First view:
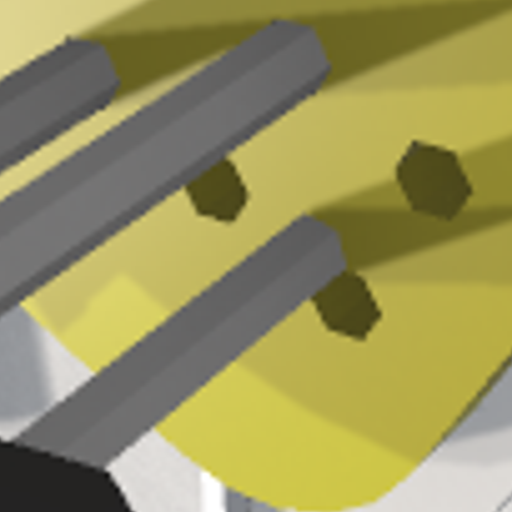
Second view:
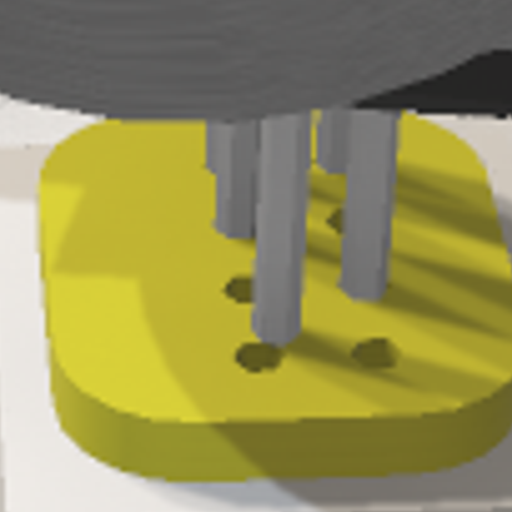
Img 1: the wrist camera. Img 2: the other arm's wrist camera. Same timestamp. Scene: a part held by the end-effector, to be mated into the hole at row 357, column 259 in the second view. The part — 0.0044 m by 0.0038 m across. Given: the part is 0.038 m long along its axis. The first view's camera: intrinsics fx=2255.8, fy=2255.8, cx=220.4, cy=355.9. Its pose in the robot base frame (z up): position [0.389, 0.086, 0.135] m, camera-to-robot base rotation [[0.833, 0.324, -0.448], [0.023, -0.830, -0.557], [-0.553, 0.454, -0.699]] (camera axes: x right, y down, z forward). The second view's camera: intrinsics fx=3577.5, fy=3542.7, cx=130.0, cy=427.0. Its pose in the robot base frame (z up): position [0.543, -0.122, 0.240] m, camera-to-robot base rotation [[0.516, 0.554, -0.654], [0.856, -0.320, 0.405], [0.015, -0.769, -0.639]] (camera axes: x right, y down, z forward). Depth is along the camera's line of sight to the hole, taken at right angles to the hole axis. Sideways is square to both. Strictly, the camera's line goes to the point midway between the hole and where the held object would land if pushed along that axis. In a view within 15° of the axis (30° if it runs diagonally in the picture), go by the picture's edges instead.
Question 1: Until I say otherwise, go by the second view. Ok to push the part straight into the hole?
Not yet. Turn the part 13 deg counterclockwise, as seen from its tail end. Shift the part 1.4 mm left and 3.4 mm to the near side. Then guide it straight in.
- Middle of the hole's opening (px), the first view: [344, 303]
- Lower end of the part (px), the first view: [315, 247]
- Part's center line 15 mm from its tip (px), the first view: [160, 372]
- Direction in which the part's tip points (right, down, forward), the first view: [0.55, -0.45, 0.70]
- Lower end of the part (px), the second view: [275, 333]
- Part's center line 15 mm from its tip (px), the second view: [282, 199]
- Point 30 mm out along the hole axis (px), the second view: [272, 79]
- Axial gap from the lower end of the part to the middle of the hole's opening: 0.1 mm
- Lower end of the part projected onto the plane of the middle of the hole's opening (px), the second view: [275, 334]
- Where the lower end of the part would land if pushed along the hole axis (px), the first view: [317, 246]
